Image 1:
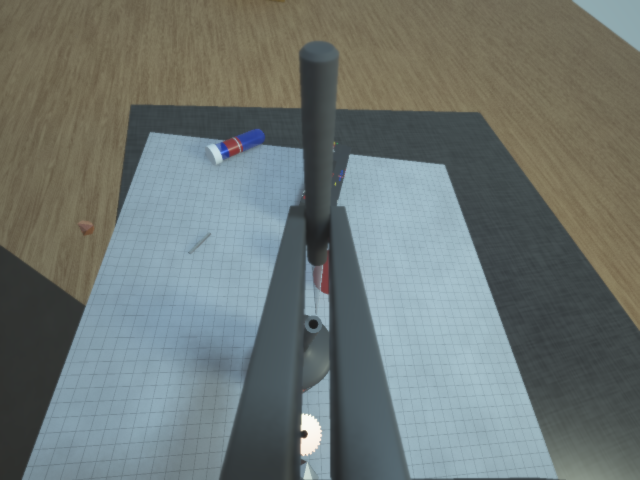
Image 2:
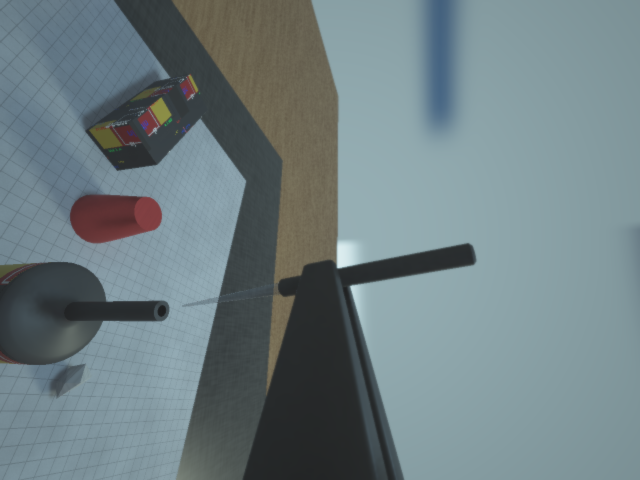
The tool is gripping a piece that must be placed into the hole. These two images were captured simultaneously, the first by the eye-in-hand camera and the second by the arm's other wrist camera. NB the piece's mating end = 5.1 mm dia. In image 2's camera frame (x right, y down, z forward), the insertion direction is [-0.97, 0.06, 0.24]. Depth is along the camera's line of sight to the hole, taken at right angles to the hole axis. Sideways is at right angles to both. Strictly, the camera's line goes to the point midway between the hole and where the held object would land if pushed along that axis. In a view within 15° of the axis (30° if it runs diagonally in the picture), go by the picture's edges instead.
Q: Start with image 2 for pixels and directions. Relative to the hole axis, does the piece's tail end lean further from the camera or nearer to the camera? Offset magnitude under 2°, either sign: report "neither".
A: nearer
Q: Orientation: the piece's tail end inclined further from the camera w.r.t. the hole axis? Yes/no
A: no
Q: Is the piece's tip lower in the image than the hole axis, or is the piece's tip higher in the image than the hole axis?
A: higher
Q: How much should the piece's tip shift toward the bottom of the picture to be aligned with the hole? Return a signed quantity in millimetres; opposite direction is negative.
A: 2
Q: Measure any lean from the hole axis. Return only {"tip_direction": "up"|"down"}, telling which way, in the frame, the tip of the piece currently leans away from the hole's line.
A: {"tip_direction": "down"}
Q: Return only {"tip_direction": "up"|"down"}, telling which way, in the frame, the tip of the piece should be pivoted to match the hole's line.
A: {"tip_direction": "up"}
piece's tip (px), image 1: (316, 314)
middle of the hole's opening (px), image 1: (313, 324)
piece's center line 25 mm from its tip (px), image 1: (316, 293)
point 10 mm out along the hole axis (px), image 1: (316, 318)
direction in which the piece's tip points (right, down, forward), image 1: [-0.02, 0.60, 0.80]
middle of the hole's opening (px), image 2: (161, 310)
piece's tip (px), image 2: (182, 306)
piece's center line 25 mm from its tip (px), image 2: (224, 298)
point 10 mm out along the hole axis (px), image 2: (179, 310)
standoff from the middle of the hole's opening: 11 mm
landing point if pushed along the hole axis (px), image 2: (163, 306)
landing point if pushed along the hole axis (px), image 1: (313, 320)
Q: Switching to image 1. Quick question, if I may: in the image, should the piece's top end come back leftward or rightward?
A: It should come back 11° rightward.
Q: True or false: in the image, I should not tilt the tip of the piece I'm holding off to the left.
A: False
